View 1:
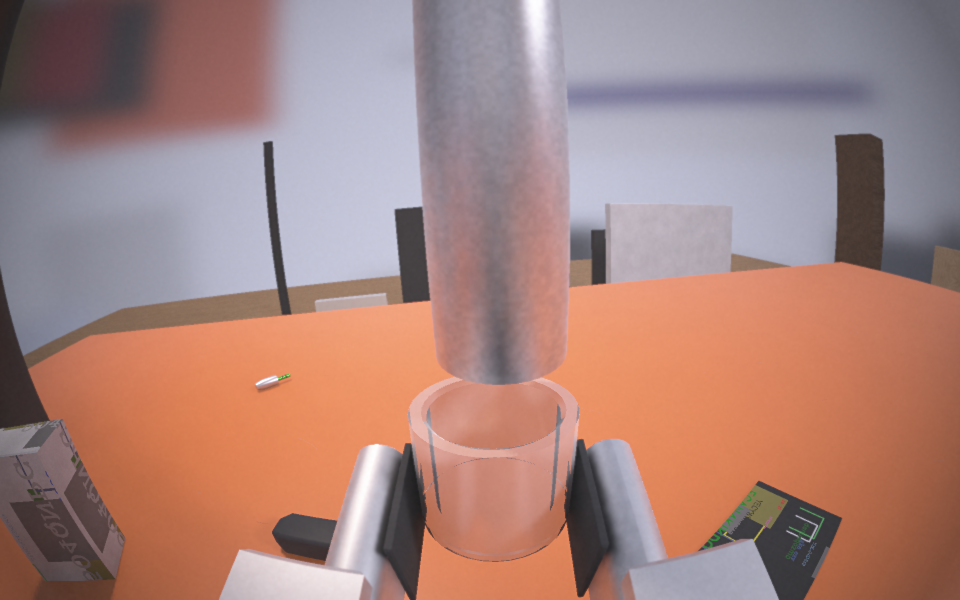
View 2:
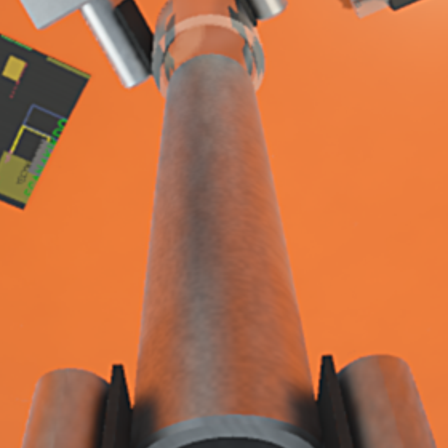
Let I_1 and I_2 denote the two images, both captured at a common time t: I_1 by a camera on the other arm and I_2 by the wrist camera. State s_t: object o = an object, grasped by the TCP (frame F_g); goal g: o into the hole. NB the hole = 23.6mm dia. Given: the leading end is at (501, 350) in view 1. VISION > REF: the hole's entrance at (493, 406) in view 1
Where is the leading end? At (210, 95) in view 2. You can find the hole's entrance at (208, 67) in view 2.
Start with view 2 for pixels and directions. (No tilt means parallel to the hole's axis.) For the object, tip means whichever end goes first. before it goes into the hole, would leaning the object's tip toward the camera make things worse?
no
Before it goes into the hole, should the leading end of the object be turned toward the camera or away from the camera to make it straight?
toward
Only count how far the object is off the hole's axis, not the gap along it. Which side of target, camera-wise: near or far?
Far.
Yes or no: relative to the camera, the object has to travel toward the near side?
Yes
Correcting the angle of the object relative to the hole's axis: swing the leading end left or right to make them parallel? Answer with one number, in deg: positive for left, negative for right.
1
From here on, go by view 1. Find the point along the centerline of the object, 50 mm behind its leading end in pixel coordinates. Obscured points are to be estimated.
(488, 44)
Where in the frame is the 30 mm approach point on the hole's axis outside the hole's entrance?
(488, 231)
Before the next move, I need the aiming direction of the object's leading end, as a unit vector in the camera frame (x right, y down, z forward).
[0.05, 0.94, 0.34]
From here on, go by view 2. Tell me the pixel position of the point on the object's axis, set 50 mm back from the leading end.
(215, 203)
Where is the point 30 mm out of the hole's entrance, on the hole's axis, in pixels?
(215, 126)
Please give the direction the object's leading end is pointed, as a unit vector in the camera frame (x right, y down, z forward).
[-0.04, -0.48, 0.87]
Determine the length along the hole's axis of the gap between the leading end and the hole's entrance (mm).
9.5 mm
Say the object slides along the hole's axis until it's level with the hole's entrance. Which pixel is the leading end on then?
(208, 78)
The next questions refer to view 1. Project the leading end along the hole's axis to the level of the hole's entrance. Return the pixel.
(501, 398)
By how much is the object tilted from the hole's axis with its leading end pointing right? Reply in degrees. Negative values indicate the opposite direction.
1
